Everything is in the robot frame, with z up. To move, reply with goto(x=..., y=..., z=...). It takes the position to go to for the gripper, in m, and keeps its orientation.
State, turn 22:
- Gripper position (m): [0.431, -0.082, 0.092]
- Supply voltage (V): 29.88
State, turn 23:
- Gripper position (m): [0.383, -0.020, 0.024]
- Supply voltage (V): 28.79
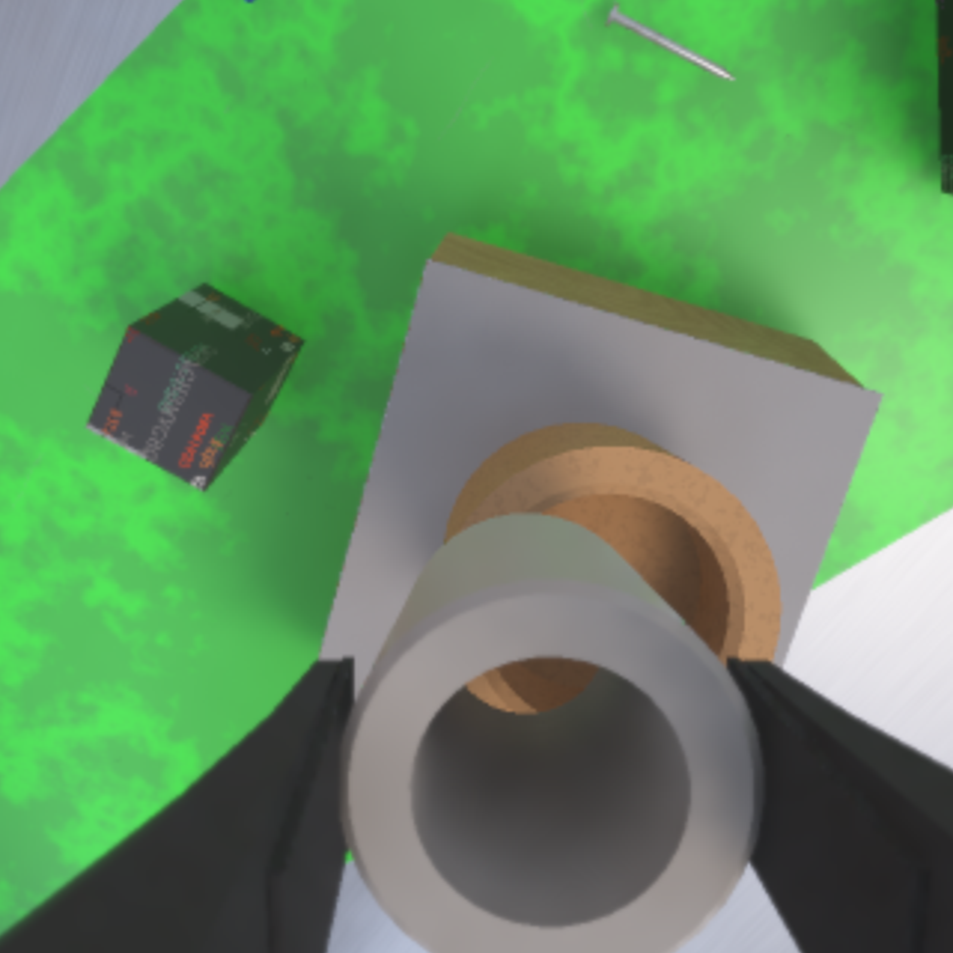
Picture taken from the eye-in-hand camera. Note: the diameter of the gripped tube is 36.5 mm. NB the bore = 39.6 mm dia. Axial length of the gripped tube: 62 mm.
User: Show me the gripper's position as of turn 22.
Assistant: [0.431, -0.082, 0.092]
